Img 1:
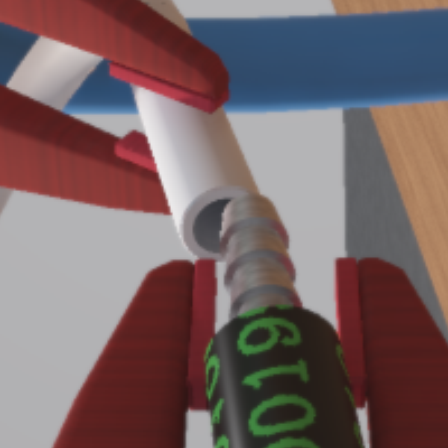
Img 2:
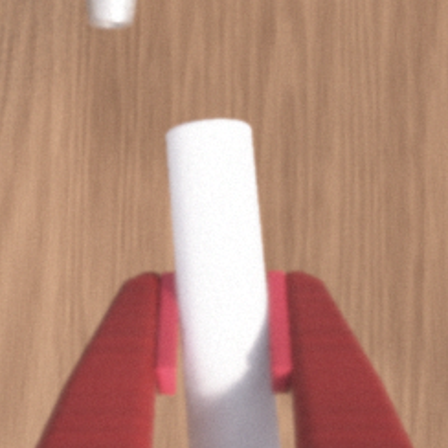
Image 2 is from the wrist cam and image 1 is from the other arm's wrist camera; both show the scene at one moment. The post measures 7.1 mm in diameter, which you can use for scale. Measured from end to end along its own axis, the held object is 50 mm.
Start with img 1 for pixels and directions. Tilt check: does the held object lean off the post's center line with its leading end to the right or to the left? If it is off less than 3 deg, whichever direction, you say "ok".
right

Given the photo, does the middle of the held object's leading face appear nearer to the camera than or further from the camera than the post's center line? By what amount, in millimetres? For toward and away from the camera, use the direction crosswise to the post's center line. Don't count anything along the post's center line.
12.3 mm further

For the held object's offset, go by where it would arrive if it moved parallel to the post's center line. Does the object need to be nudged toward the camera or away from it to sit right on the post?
Toward it

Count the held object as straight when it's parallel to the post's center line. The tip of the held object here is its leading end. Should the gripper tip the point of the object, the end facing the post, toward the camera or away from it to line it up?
Away from it

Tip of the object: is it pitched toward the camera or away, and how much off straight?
Toward, 4°
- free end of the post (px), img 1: (249, 214)
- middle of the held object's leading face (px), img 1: (224, 225)
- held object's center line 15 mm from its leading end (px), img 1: (199, 158)
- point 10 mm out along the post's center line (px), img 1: (239, 156)
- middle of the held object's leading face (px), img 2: (208, 129)
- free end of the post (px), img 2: (110, 24)
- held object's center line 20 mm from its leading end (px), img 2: (221, 292)
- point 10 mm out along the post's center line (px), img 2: (109, 101)
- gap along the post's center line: 13.8 mm
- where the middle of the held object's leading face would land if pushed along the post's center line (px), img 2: (207, 21)
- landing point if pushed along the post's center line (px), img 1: (236, 308)

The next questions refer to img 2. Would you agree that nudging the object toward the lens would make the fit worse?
Yes

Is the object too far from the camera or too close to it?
Too close to the camera, by 2.3 mm.
